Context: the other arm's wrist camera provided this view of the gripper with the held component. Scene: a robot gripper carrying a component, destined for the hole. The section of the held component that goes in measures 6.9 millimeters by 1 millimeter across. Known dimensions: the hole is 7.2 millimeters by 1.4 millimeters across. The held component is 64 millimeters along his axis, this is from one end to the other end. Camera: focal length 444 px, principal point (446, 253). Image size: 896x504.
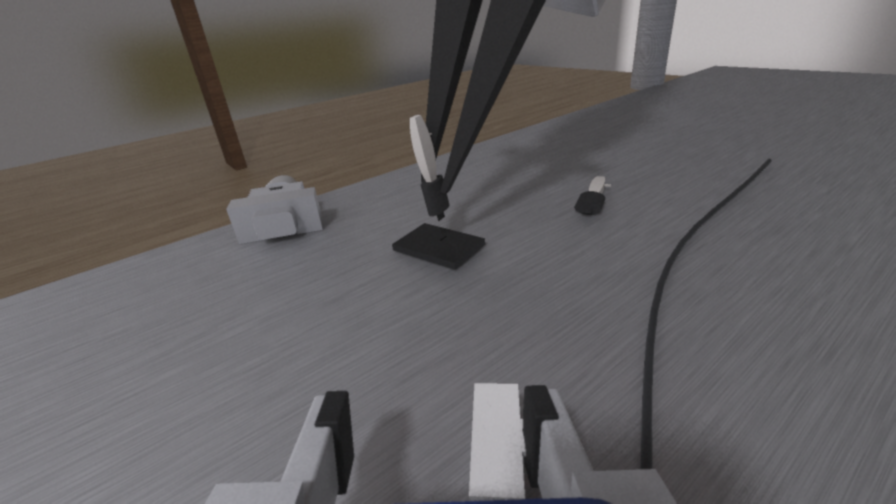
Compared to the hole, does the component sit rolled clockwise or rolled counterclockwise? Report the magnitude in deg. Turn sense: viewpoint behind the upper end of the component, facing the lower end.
Hard to tell from this view: somewhere between 24° clockwise and 19° counterclockwise. A closer look or another angle would help.

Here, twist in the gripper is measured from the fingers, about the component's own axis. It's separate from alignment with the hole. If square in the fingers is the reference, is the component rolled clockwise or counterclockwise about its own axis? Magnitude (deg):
Unclear from this view: probably between 34° clockwise and 8° counterclockwise. A closer look or another angle would help.

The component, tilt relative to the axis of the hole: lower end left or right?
right

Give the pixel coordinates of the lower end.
(441, 218)

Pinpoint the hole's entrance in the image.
(443, 238)

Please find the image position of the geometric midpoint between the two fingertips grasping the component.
(434, 188)

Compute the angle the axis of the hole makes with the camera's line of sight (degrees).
62°

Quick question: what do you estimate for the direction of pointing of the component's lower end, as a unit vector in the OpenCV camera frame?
[0.22, 0.86, 0.47]

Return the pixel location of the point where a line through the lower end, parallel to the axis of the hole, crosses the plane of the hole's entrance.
(443, 238)

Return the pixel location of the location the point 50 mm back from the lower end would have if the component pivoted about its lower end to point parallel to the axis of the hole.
(433, 139)
